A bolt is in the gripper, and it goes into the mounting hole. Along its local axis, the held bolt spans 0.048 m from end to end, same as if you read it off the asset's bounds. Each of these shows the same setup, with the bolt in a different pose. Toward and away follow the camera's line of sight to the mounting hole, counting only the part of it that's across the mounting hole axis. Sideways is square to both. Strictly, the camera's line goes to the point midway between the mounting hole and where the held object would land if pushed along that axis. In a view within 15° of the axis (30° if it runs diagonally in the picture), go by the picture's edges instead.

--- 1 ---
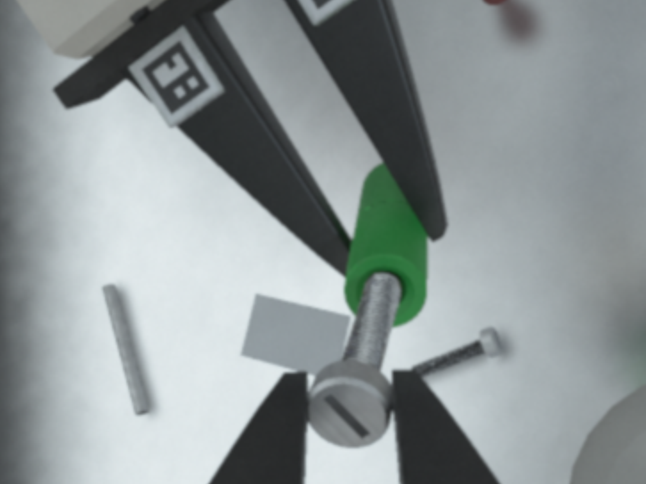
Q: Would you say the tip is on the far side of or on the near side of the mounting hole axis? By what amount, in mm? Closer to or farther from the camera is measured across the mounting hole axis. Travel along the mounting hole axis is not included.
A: Near side, 3 mm
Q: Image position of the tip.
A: (383, 288)
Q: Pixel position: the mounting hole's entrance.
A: (385, 293)

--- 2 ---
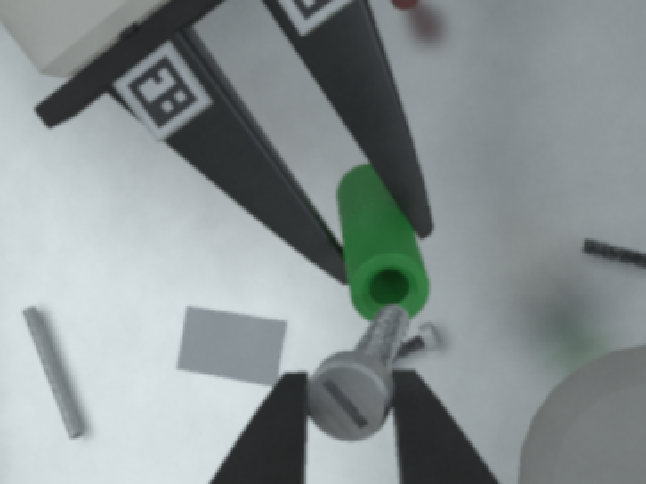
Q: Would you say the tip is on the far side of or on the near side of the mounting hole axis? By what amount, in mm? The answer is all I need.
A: Far side, 2 mm
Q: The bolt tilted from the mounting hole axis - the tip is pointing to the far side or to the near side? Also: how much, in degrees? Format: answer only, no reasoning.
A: Far side, 15 degrees
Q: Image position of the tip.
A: (392, 321)
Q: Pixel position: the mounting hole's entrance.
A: (390, 291)

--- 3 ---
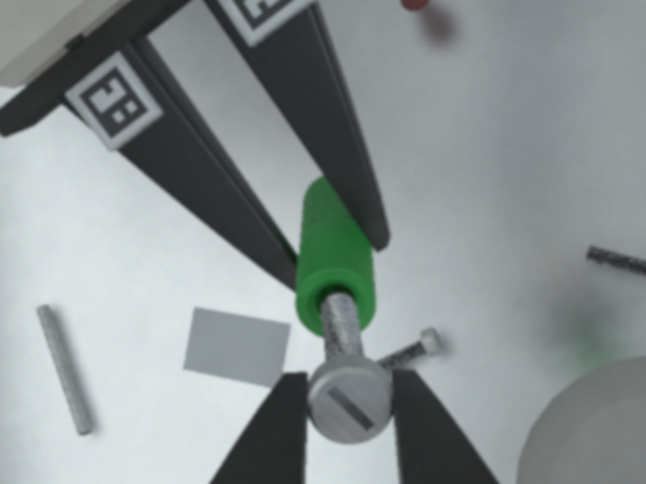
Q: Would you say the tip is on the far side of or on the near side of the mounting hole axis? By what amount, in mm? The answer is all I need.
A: Near side, 2 mm
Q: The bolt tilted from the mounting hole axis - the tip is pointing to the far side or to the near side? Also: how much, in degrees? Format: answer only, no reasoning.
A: Far side, 8 degrees
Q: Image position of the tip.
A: (338, 309)
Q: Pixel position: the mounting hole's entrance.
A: (335, 305)

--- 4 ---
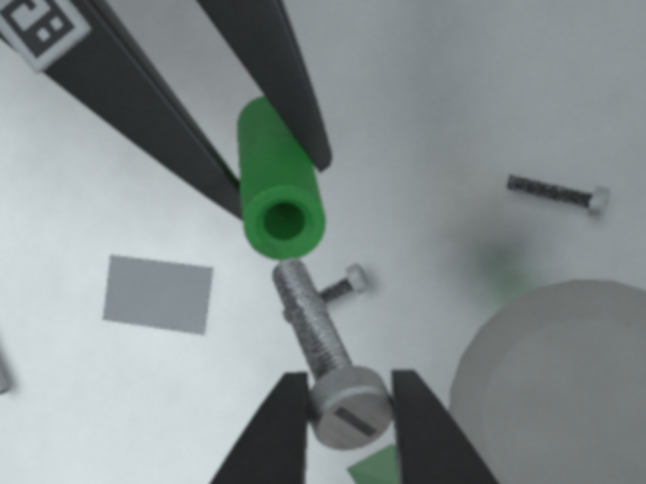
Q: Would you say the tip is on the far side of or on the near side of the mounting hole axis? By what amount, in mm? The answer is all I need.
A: Far side, 4 mm
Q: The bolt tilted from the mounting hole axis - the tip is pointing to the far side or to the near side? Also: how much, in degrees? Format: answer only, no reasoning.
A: Near side, 5 degrees
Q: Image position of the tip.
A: (289, 273)
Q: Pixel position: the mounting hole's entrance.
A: (284, 225)

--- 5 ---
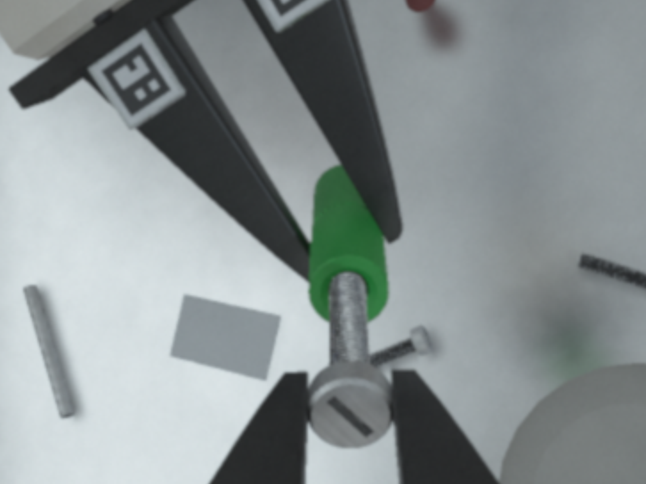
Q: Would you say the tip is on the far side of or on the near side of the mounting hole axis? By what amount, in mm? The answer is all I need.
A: Near side, 6 mm
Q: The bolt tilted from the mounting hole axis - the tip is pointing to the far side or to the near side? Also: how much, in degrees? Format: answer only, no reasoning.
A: 0 degrees
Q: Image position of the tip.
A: (347, 287)
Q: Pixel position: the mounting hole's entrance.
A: (348, 293)

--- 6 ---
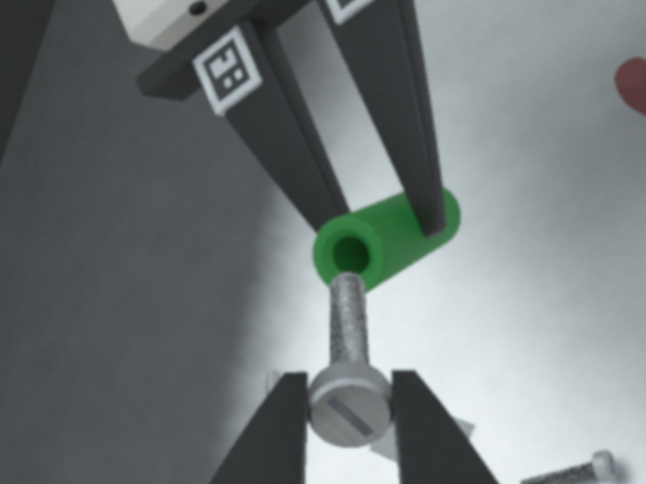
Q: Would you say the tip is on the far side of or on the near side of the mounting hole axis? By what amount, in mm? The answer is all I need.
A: Near side, 3 mm
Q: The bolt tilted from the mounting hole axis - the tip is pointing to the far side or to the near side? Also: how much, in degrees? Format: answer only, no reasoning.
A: Far side, 14 degrees
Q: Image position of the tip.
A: (347, 288)
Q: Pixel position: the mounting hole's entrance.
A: (347, 257)

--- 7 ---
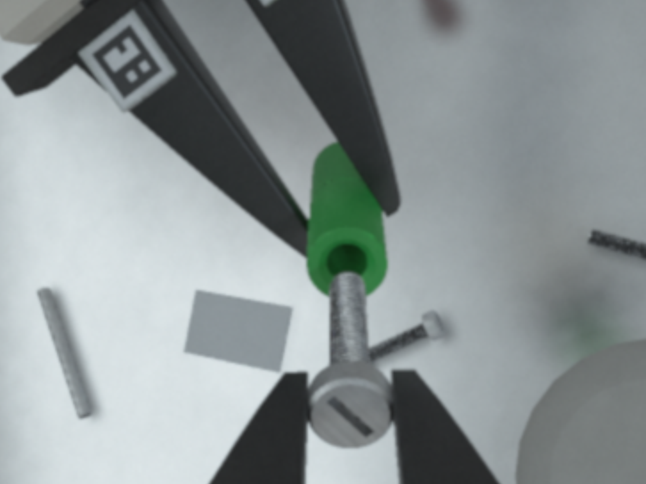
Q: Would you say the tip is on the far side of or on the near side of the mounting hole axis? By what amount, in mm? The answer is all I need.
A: 0 mm
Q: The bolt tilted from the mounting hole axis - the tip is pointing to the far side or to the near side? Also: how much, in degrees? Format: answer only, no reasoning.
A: 0 degrees
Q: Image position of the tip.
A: (347, 288)
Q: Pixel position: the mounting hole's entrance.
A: (347, 266)

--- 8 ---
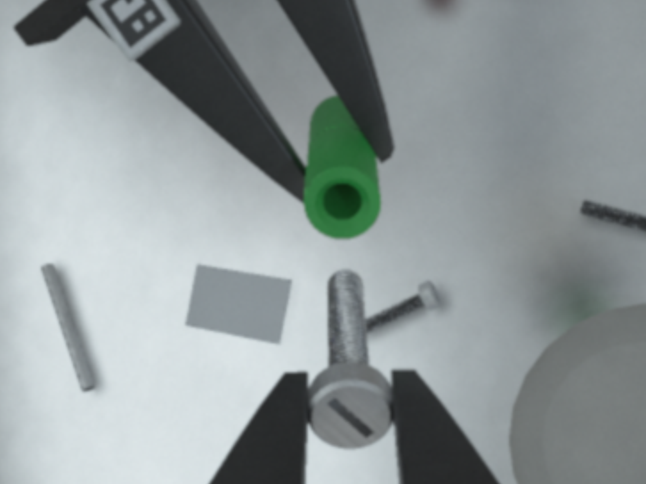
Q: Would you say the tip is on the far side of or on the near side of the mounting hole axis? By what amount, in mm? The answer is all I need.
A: Far side, 7 mm
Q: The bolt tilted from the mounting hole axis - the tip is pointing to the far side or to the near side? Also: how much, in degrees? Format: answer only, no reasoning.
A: Near side, 1 degree
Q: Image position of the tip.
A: (345, 284)
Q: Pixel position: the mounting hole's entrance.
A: (342, 204)
